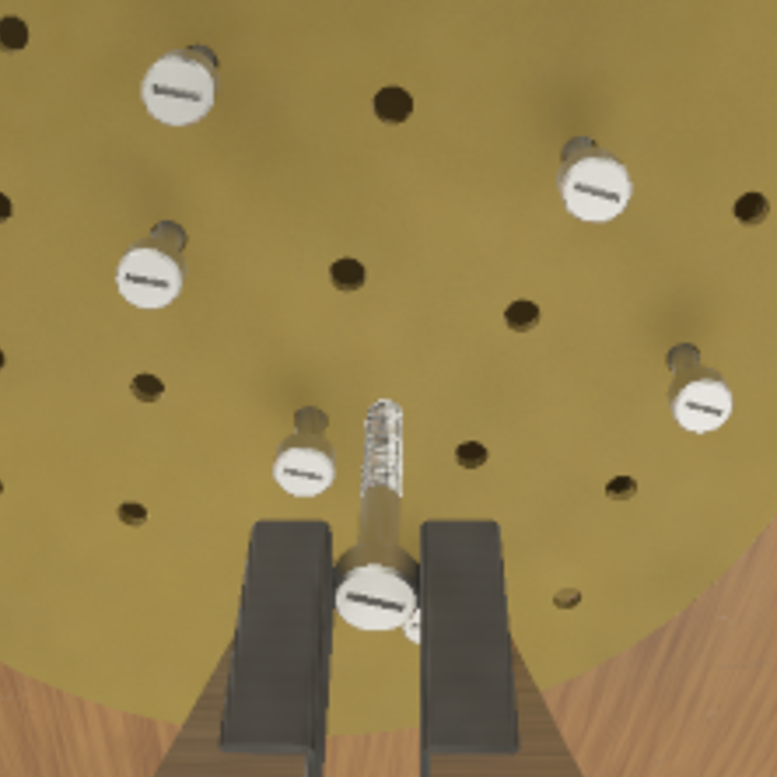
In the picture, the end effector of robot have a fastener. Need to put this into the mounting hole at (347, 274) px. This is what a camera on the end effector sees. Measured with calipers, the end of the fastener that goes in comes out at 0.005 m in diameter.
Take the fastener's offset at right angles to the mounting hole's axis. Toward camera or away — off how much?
9.0 mm away from the camera.
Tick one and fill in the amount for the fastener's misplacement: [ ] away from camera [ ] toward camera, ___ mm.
Away from camera, 9.0 mm
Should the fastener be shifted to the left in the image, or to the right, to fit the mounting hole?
It should be shifted to the left.
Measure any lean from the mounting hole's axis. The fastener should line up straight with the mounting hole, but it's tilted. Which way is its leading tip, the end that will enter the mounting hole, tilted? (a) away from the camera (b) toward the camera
a
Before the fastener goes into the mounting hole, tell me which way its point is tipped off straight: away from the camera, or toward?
Away
